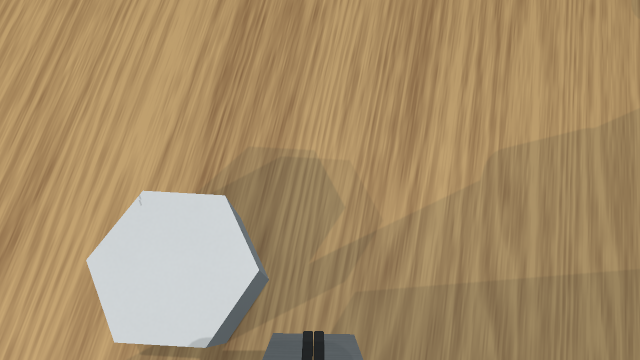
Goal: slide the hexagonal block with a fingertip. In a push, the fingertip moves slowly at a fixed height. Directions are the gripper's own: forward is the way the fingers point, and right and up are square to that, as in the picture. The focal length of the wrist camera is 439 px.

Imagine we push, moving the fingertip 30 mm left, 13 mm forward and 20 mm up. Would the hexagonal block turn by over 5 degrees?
Yes.
